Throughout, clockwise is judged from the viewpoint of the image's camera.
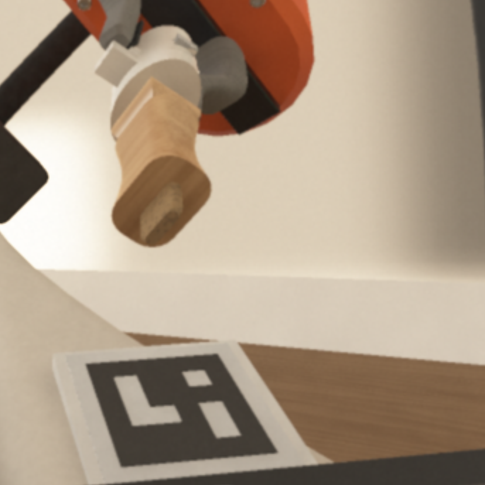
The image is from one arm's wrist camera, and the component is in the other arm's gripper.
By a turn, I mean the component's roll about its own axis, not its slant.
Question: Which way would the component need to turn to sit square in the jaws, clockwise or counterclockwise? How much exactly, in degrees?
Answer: 16 deg clockwise

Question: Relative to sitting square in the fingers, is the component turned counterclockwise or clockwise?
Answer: counterclockwise
